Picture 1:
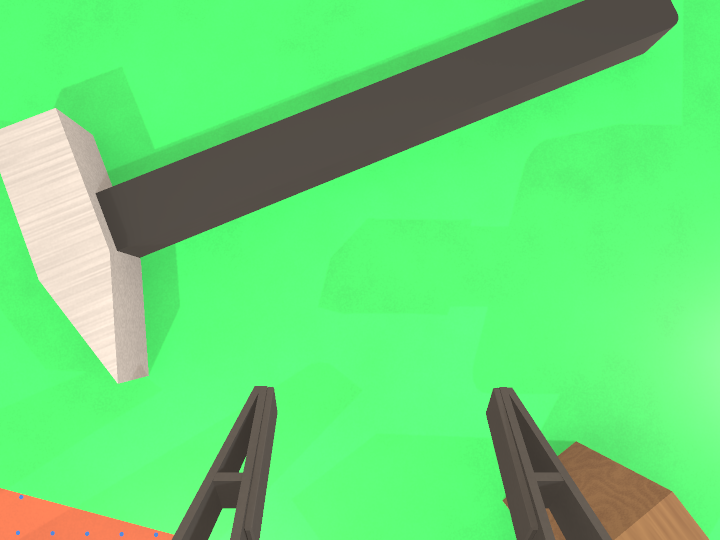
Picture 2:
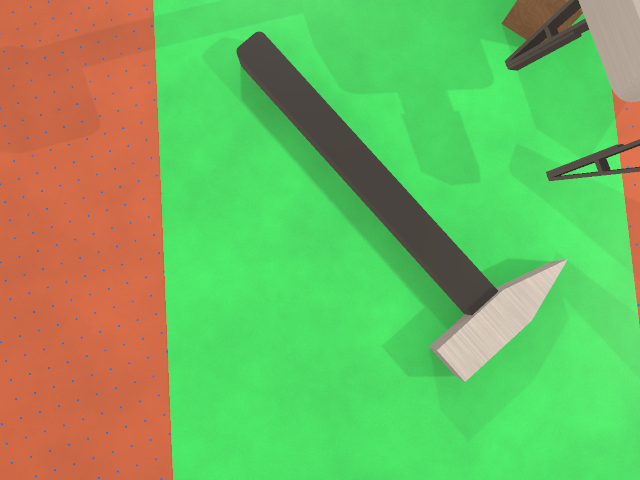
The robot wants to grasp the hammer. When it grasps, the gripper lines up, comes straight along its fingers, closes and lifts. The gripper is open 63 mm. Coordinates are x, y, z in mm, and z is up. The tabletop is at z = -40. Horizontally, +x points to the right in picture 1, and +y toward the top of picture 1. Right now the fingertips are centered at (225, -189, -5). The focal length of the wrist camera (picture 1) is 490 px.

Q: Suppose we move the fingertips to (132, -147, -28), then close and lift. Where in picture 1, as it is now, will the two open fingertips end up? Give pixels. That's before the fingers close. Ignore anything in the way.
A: (19, 265) and (202, 267)

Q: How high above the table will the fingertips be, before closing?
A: 12 mm

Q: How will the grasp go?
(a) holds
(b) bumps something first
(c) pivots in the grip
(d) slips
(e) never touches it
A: a

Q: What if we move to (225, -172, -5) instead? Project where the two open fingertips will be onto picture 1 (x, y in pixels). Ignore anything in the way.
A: (277, 342) and (487, 344)

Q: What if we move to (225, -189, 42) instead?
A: (240, 436) and (555, 436)
